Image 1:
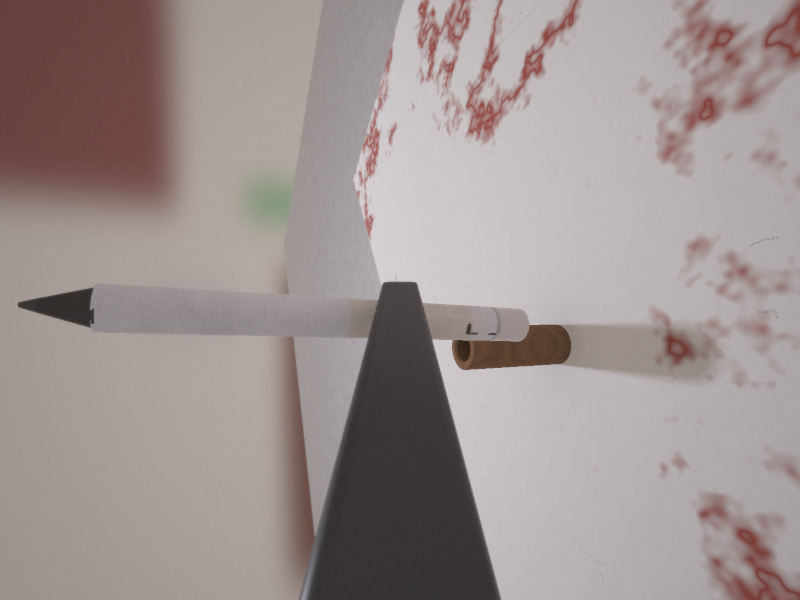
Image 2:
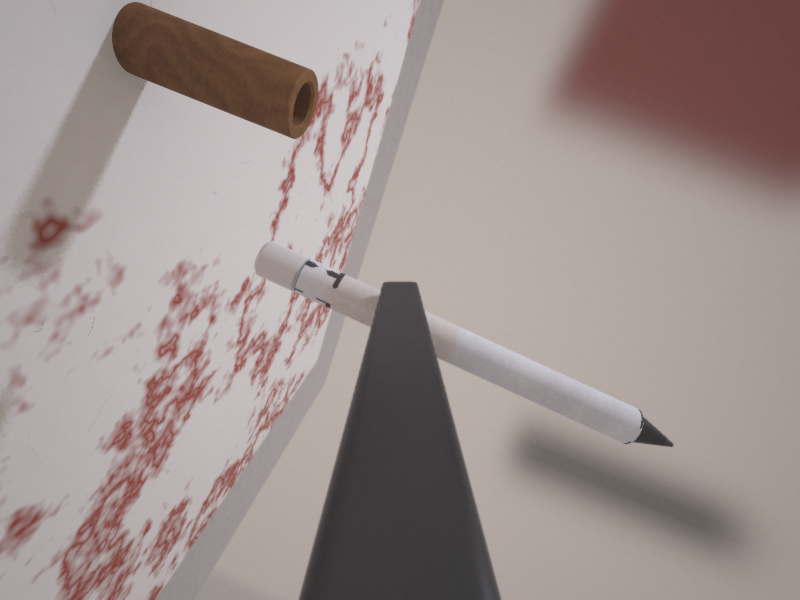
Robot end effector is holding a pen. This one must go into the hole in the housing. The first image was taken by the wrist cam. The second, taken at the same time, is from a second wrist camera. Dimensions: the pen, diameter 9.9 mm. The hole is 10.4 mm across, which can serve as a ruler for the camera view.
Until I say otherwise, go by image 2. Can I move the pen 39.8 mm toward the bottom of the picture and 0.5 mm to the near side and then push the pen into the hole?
Not yet. That move goes the wrong way. Tilt the pen's rear end 3° toward the top of the picture and 2° to the near side, pivoting on its leading end. Move the pen 39.8 mm toward the top of the picture and 0.5 mm to the near side. Then guide it straight in.
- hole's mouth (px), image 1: (462, 348)
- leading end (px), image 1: (520, 325)
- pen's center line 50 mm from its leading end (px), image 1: (365, 318)
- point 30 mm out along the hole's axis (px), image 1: (390, 350)
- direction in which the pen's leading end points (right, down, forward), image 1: [0.91, 0.06, 0.41]
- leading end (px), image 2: (262, 256)
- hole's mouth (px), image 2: (304, 105)
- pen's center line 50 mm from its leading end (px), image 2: (433, 335)
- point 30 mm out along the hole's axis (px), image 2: (414, 149)
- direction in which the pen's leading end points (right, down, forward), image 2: [-0.91, -0.42, 0.00]
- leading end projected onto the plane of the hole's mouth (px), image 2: (253, 253)
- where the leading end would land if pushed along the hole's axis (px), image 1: (526, 324)
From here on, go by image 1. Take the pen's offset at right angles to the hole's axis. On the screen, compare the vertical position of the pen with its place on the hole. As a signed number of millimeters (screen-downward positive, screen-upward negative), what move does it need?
+7.2 mm
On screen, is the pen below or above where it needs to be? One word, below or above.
above
